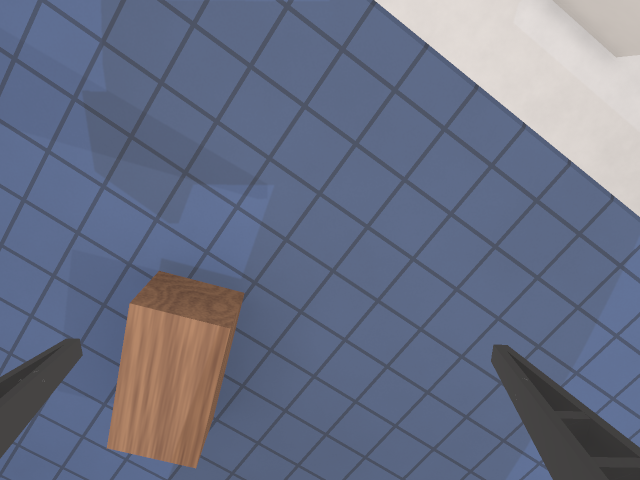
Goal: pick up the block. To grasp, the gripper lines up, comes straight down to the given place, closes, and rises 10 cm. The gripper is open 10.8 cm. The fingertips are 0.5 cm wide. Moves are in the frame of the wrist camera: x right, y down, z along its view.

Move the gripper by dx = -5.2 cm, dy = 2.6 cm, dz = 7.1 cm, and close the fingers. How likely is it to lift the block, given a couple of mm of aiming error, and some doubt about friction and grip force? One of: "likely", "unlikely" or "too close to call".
likely

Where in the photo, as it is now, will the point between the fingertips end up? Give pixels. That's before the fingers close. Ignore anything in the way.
(176, 369)

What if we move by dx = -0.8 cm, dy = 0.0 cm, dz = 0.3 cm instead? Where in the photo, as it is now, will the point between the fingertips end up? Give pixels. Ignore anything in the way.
(257, 347)

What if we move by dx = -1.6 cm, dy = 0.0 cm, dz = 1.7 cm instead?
(237, 336)

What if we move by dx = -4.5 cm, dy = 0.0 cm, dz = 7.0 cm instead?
(192, 308)

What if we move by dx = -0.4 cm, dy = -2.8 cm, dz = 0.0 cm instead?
(269, 242)

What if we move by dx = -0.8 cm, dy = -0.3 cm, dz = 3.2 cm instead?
(268, 317)

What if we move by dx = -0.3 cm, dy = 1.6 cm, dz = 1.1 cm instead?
(277, 395)

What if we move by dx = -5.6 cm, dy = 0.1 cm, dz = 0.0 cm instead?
(73, 352)

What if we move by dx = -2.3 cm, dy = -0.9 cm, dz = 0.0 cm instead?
(197, 315)
